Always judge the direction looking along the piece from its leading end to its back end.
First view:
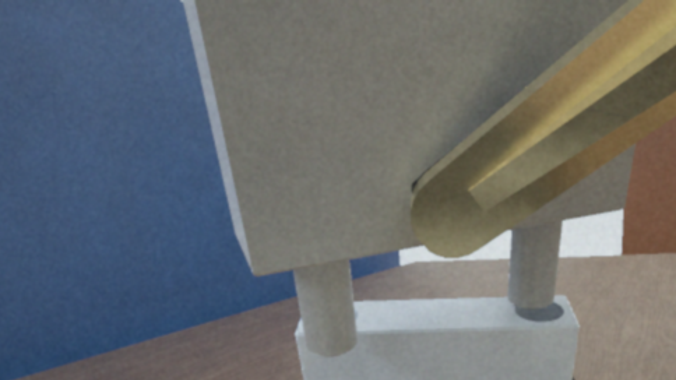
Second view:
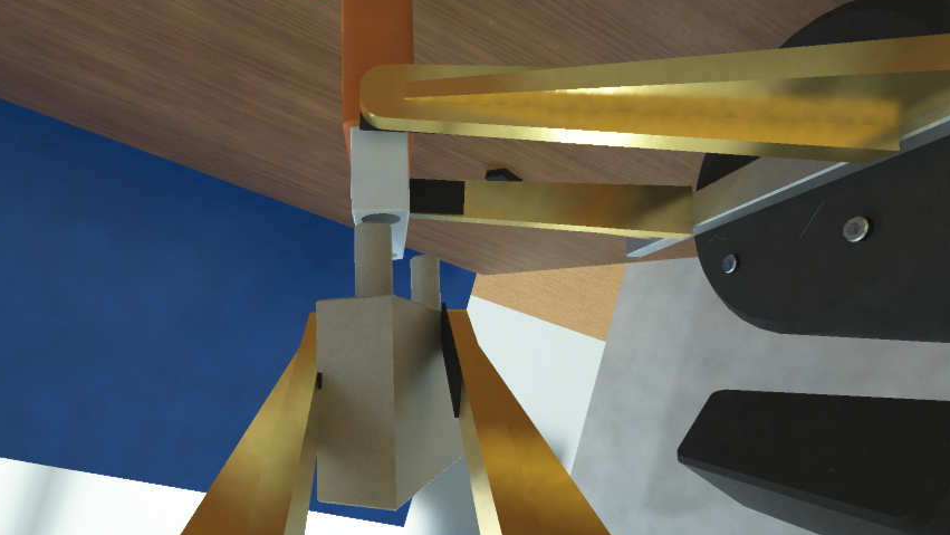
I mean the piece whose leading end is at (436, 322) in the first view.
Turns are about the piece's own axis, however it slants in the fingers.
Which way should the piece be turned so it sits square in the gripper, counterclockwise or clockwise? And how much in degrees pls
counterclockwise, 22°
